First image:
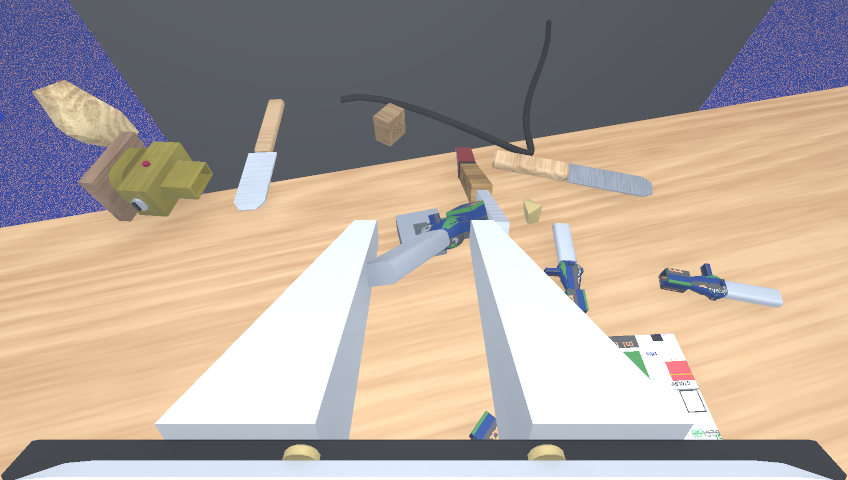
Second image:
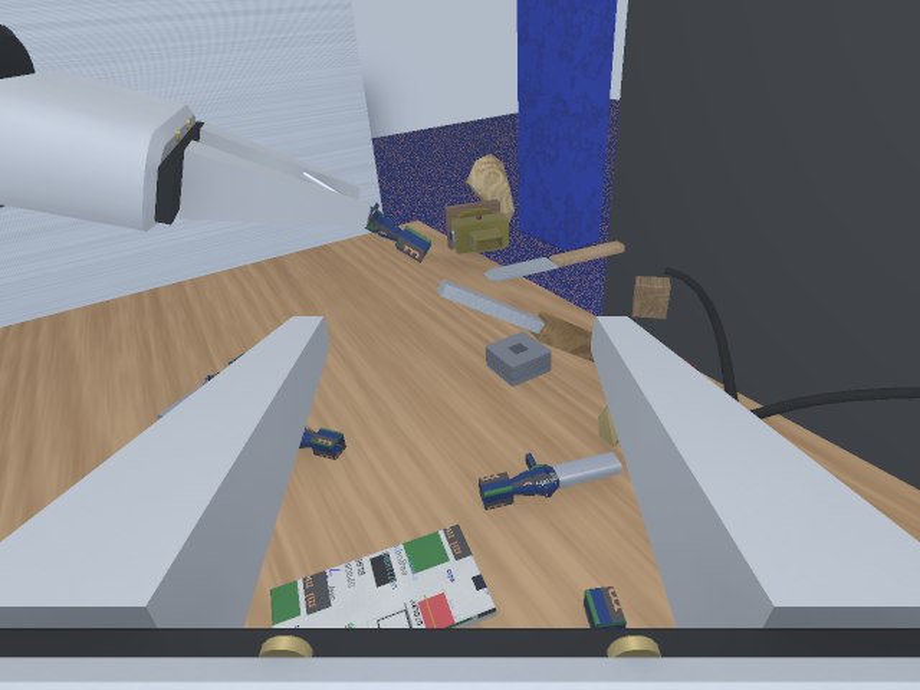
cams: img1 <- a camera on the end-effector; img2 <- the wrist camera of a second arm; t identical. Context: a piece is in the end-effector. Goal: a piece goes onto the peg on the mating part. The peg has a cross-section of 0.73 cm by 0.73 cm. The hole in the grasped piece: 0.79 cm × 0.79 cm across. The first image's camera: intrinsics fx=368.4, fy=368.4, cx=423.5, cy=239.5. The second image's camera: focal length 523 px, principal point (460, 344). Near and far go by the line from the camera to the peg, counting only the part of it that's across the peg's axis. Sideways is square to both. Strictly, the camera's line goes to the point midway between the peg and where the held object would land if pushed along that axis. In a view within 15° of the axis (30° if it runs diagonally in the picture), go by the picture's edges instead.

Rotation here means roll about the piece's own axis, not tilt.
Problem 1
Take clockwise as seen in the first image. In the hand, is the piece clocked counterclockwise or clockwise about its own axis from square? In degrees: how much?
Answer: Counterclockwise, 19°
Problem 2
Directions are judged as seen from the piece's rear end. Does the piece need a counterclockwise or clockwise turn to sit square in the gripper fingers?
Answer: Clockwise
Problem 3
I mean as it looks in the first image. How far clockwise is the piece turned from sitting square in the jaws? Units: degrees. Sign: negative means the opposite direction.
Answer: -19
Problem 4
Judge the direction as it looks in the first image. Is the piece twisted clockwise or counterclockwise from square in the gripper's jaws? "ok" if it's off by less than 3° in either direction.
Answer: Counterclockwise
